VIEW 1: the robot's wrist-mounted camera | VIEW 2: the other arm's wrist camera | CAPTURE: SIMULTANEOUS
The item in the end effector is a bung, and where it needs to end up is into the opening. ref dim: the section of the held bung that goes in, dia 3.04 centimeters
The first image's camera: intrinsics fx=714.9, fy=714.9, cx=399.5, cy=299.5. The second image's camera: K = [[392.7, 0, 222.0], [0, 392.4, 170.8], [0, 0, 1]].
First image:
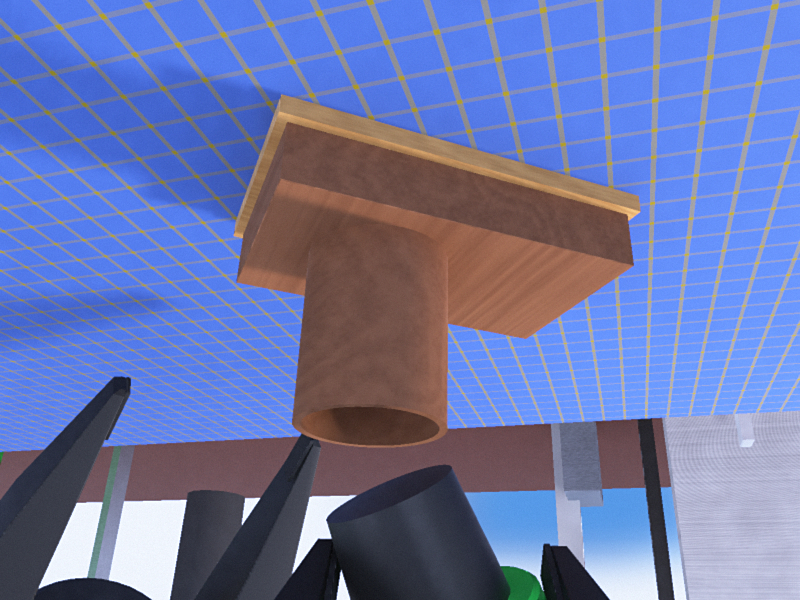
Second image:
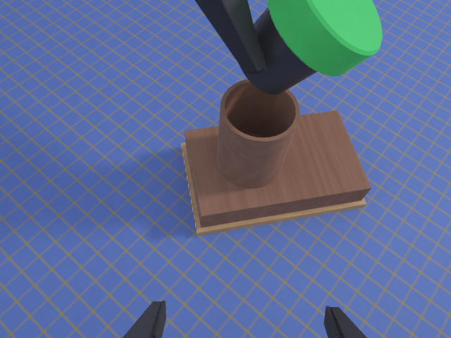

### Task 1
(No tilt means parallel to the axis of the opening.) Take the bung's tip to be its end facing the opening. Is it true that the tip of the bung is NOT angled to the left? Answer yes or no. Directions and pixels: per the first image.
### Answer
no

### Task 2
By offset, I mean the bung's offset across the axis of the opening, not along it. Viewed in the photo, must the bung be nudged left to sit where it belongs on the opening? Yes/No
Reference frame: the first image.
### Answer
Yes

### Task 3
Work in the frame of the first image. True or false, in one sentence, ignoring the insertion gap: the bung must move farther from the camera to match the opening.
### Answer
True, it must move farther from the camera.

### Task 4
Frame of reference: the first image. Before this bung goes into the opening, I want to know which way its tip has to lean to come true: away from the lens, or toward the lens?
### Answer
Away from the lens

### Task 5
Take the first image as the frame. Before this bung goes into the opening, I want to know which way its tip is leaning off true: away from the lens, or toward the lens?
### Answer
Toward the lens

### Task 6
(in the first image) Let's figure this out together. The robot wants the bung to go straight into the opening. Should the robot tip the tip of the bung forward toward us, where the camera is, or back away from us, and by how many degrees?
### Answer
Back away from us, 22 degrees.
